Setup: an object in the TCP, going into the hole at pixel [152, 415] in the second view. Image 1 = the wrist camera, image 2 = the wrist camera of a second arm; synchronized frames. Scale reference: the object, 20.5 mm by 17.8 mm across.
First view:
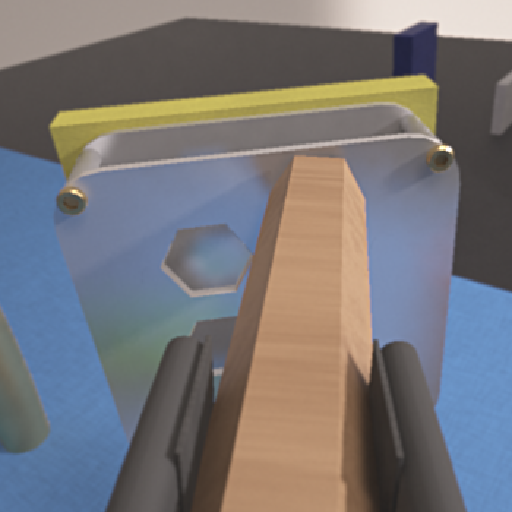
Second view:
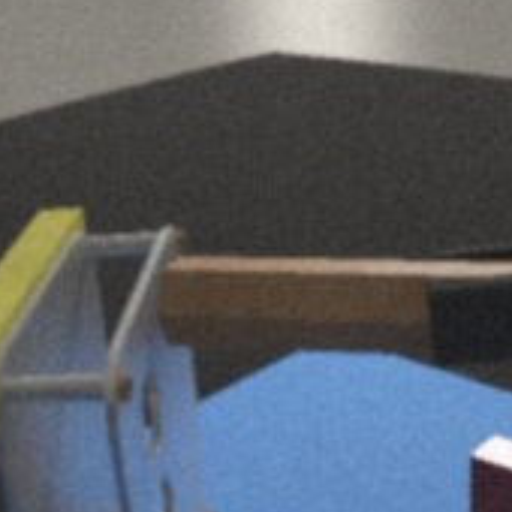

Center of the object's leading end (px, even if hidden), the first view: [317, 194]
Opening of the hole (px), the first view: [207, 261]
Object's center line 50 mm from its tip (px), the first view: [301, 347]
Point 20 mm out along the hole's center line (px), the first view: [208, 314]
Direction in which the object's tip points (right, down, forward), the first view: [0.06, -0.54, 0.84]
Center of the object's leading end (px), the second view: [170, 301]
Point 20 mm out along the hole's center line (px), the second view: [247, 411]
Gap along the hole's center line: 2 mm
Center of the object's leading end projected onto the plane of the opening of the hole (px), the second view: [161, 301]
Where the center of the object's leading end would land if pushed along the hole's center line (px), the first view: [315, 190]

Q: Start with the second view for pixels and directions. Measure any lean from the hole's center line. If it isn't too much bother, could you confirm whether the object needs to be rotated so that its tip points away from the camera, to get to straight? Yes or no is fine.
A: No

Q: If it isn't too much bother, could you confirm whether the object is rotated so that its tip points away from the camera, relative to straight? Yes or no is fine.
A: Yes

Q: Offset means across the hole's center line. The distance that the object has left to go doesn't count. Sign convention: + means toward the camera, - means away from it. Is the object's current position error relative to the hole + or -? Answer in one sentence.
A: The error is -.

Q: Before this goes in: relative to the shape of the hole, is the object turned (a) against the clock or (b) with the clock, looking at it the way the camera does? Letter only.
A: b
